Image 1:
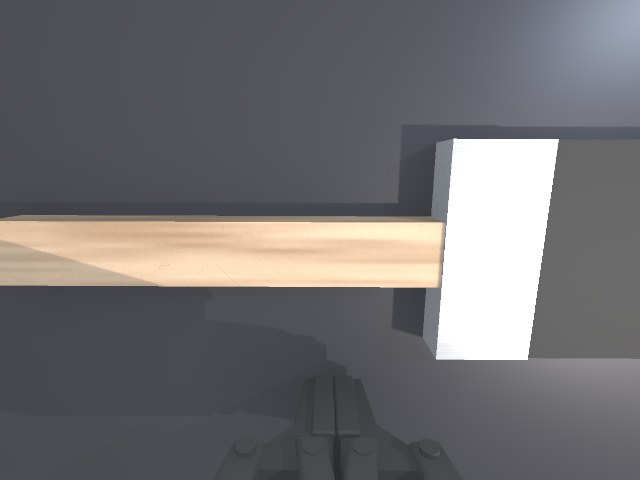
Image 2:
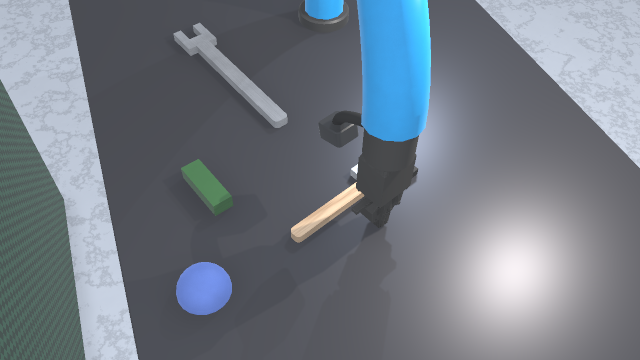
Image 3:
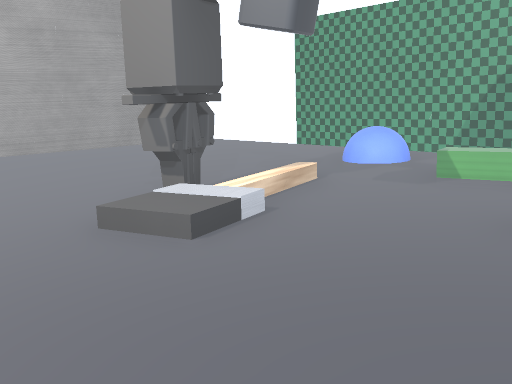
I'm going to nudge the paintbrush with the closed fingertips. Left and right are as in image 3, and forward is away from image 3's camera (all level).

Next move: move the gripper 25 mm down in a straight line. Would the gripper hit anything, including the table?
Yes
